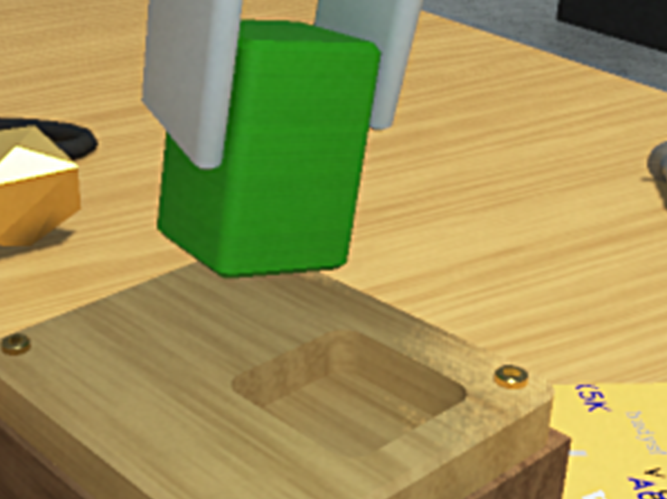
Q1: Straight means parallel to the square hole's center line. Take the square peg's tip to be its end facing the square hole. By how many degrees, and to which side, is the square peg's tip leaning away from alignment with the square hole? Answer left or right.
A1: 7 degrees, left
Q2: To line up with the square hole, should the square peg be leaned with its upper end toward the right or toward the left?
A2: Its upper end should be leaned toward the left.
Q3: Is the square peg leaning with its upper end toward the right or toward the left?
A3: Its upper end is leaning toward the right.
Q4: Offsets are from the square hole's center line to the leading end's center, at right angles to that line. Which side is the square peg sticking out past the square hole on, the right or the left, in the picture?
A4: left
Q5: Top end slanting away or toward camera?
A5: away
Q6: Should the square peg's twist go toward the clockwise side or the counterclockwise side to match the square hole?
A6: counterclockwise
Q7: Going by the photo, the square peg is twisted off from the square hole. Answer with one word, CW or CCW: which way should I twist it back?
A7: CCW
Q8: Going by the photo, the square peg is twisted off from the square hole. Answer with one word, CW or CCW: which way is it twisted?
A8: CW
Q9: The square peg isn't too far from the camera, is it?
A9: Yes, it is.
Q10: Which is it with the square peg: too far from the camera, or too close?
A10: Too far from the camera, 16.4 mm.
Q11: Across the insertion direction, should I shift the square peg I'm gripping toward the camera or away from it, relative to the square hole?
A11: I should shift it toward the camera.
